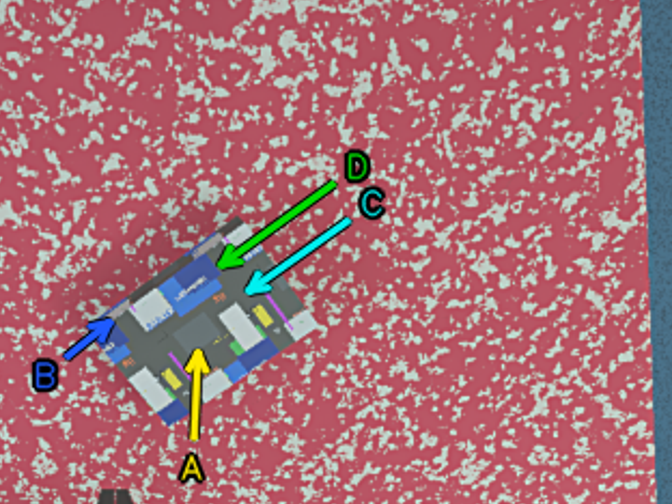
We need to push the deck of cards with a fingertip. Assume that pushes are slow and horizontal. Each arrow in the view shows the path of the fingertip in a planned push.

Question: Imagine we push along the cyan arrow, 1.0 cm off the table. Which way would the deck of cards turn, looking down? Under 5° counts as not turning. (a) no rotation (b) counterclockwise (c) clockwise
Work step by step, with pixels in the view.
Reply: The push goes from (347, 221) to (249, 290).
In the view, it goes mostly left.
The center of mass is at (202, 324).
The push's line passes through the center of mass.
Pushing left, through the center of mass, slides it with almost no turn.
Answer: a
